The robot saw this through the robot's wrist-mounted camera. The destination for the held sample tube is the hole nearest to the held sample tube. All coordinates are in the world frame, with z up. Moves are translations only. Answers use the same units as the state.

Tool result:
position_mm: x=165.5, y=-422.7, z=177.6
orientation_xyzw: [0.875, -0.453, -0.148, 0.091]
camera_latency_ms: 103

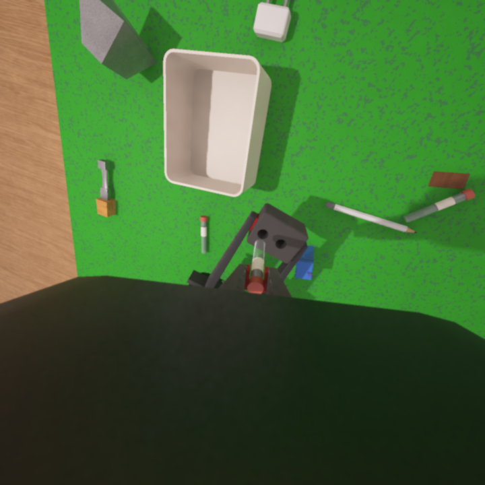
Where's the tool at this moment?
x=165.5, y=-422.7, z=177.6
